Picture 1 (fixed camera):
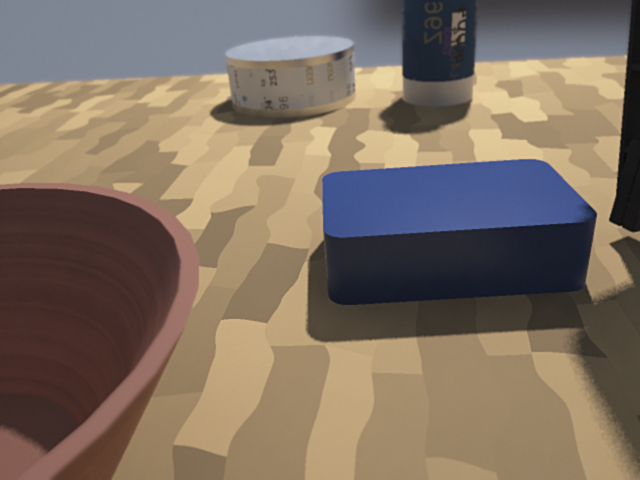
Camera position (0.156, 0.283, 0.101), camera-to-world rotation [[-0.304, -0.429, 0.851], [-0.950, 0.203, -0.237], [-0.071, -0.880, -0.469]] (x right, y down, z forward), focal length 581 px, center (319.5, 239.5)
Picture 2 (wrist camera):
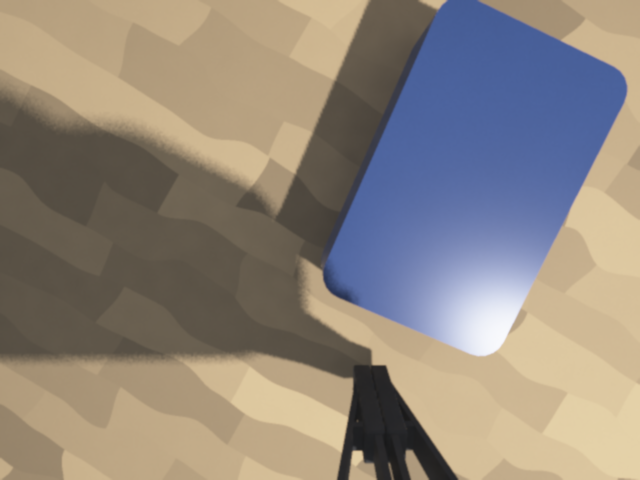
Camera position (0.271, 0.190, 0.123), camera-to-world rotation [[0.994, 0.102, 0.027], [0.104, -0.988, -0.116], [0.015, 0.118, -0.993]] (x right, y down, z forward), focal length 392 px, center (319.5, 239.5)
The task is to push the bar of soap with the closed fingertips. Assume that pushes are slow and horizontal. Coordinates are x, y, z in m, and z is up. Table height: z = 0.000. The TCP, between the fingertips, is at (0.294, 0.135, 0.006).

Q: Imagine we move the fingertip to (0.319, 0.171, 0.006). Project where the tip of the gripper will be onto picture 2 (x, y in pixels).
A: (464, 271)

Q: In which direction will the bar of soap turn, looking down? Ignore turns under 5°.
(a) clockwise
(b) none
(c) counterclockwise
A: c

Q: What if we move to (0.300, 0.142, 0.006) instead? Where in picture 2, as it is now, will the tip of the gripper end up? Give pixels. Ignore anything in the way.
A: (389, 356)
